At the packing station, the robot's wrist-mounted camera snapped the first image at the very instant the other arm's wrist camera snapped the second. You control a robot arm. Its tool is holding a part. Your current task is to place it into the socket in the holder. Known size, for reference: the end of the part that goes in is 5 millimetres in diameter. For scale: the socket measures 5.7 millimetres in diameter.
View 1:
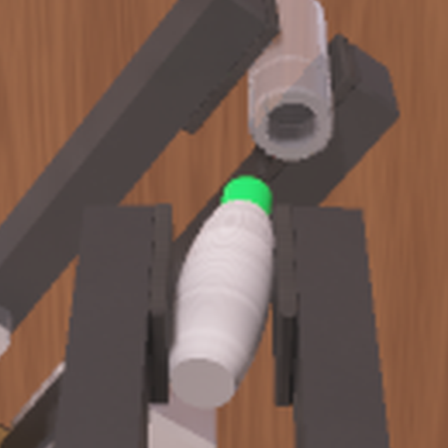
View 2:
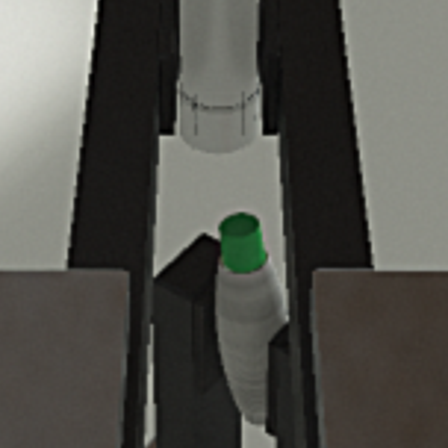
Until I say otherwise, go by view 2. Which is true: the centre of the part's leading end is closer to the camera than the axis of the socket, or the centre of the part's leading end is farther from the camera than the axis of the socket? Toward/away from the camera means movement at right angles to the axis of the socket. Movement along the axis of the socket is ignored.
Closer
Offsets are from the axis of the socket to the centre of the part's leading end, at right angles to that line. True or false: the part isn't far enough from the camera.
True
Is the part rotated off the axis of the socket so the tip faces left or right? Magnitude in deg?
7° left
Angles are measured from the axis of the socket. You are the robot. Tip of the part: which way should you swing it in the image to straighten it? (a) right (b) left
a
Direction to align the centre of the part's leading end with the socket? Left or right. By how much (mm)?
3 mm left
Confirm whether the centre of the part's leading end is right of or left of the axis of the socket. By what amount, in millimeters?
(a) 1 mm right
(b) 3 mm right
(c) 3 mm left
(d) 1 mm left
b
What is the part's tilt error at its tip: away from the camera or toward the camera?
The tip is off by 5° away from the camera.
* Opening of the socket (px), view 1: (291, 125)
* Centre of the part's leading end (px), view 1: (248, 196)
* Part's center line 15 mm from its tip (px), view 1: (226, 284)
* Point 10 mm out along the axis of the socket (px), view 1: (294, 177)
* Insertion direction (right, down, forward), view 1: [0.00, -0.62, 0.79]
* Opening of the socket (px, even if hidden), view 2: (218, 131)
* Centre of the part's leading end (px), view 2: (239, 224)
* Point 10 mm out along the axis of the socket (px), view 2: (218, 197)
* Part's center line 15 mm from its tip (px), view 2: (252, 322)
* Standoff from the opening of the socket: 10 mm
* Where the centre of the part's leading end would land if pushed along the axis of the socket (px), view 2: (240, 156)
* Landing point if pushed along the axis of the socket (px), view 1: (247, 142)
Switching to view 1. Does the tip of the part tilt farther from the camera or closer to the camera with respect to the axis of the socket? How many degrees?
1° farther
